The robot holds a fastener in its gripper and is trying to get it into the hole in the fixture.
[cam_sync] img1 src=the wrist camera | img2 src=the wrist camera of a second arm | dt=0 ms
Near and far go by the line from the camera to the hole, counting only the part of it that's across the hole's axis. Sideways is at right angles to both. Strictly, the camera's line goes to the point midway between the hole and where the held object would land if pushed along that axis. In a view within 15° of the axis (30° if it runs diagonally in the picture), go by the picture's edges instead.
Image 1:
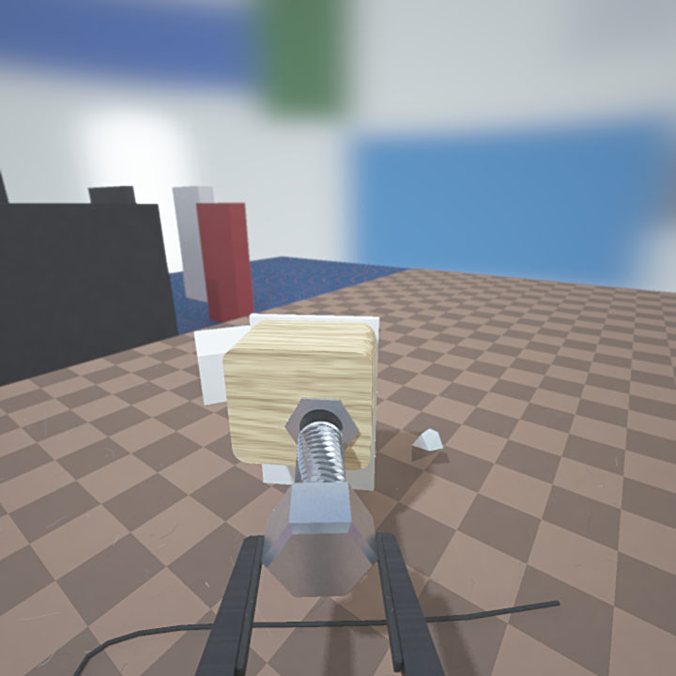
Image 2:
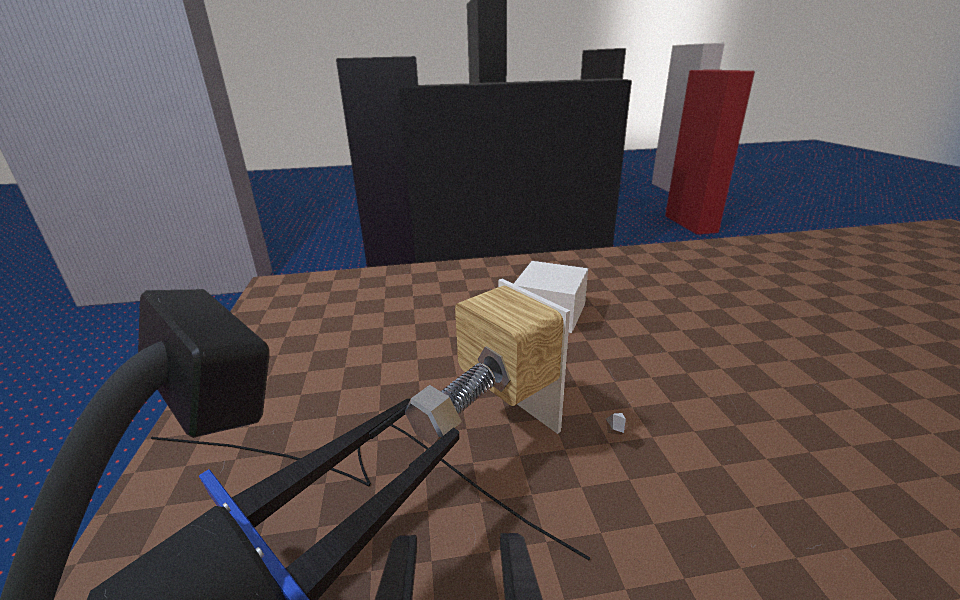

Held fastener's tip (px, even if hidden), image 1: [320, 438]
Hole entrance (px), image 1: [321, 428]
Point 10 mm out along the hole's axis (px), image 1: [317, 441]
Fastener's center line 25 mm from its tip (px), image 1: [320, 479]
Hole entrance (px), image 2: [492, 369]
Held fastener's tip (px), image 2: [485, 374]
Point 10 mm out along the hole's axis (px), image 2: [482, 375]
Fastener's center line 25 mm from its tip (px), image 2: [460, 393]
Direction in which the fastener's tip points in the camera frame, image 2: [0.66, -0.42, 0.62]
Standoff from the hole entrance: 7.7 mm
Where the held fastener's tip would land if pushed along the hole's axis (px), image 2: [493, 370]
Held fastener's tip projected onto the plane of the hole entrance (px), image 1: [322, 429]

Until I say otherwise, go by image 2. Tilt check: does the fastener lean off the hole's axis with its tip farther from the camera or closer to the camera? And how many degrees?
3.8° farther

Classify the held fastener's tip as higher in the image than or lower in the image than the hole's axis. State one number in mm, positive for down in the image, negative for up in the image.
0.7

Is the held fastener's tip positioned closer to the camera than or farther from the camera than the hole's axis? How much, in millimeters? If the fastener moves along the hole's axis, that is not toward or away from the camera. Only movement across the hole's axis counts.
0.4 mm closer

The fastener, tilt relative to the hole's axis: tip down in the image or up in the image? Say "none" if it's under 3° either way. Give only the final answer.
Up

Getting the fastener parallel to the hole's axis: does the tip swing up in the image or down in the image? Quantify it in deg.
8.8° down
